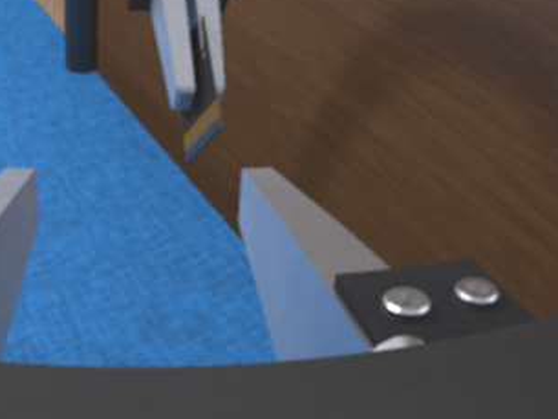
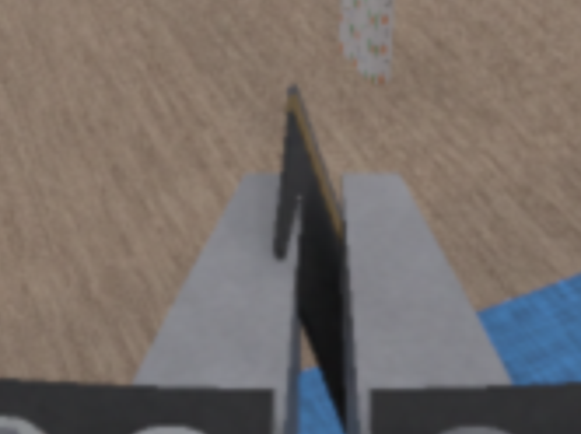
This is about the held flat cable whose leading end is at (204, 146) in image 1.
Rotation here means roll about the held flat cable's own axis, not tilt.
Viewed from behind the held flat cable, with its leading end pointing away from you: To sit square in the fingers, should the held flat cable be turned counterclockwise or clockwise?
clockwise

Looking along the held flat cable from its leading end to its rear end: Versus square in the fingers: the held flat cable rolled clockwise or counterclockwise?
clockwise
